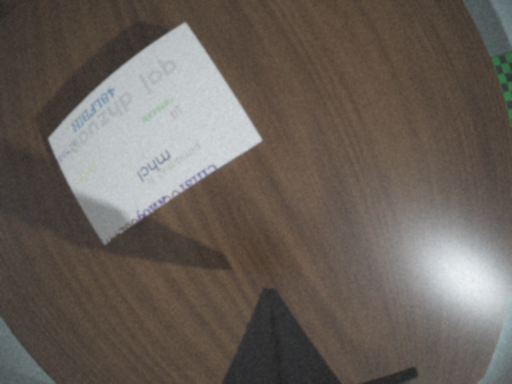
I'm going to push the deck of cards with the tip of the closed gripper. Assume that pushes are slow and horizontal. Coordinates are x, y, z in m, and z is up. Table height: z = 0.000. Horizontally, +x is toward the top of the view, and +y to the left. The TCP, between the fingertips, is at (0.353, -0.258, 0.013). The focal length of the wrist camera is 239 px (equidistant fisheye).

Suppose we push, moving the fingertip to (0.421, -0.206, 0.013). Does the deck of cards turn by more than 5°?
No.
